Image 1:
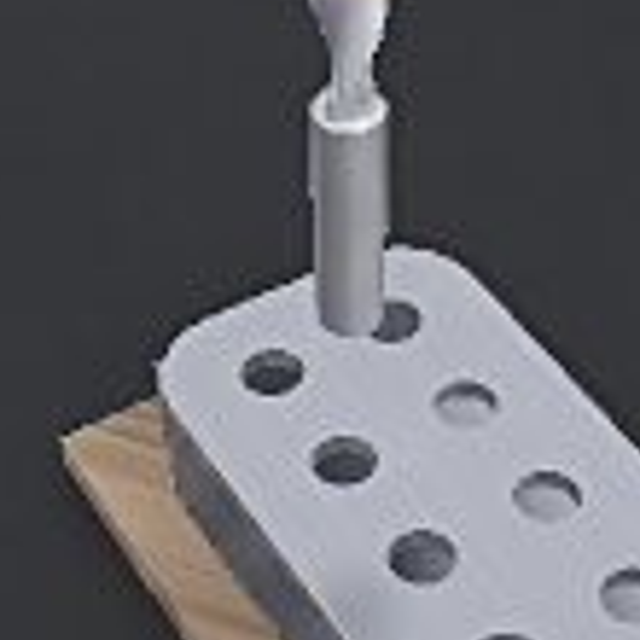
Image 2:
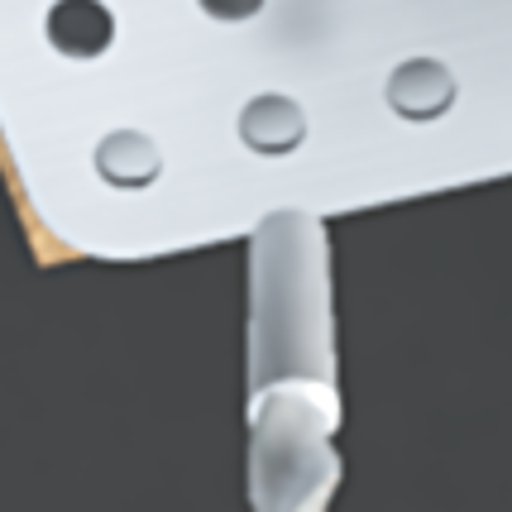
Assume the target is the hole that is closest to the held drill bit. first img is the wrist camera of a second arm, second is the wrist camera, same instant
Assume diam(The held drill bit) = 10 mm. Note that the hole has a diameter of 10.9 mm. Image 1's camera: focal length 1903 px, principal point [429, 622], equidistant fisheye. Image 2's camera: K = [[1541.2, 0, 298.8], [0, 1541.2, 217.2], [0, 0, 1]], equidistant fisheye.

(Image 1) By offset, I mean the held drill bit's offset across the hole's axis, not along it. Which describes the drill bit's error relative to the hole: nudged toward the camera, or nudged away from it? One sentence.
It's nudged toward the camera.
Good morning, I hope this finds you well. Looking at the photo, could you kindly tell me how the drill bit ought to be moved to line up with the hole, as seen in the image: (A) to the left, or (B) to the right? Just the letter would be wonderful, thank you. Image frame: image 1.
A
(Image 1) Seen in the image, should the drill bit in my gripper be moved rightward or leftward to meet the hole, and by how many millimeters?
Leftward, 1.4 mm
